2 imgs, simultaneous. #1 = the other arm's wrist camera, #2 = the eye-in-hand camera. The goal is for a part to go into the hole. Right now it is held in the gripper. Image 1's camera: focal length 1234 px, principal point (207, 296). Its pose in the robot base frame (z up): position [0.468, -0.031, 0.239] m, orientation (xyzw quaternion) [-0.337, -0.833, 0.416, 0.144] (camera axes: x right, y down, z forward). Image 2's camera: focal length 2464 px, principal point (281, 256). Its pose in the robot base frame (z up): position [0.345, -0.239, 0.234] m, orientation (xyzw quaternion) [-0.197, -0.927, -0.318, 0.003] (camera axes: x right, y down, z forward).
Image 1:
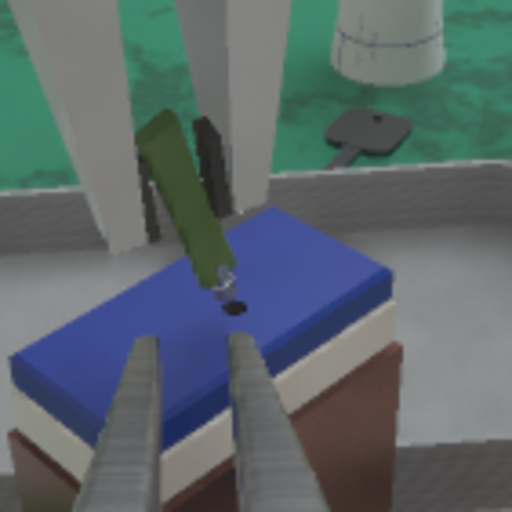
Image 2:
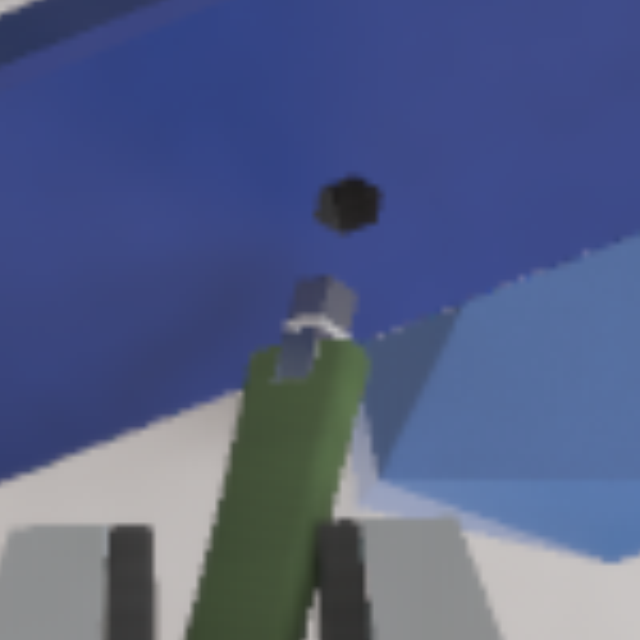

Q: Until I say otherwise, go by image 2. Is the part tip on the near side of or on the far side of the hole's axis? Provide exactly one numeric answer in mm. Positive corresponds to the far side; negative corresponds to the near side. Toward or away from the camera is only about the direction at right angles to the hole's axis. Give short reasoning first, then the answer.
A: Image 2: tip at (324, 297), hole at (348, 205)
Image 1: tip at (226, 292), hole at (234, 308)
Let g be the gap along the axis, d the offset away from image 2's camera, and s the offset to the right in image 2
s ≈ -2.8 mm
In image 2 it looks 5.0 mm out along the axis: 0.59 g + 0.81 d + 0.01 s = 5.0
In image 1 it looks 2.5 mm out along the axis: 0.78 g - 0.52 d + 0.34 s = 2.5
Solving: g = 5.8 mm, d = 2.0 mm
=> 2.0
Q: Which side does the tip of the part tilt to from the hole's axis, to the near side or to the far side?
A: near side
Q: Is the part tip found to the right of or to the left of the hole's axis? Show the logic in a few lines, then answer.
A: Tip at (324, 297), hole at (348, 205)
Gap along the axis ≈ 5.8 mm
Pushed straight in, it lands at (311, 241)
Its miss has a component of 45.0 px left
Scale that way ≈ 16.13 px/mm
Offset = 45.0 / 16.13 = 2.8 mm
=> left
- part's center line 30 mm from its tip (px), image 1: (172, 168)
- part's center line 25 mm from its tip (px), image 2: (247, 627)
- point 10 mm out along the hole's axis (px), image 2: (374, 303)
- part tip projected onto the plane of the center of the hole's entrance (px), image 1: (227, 320)
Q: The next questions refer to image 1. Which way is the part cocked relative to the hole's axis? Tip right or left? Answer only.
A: right
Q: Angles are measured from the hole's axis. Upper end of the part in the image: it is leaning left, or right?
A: left
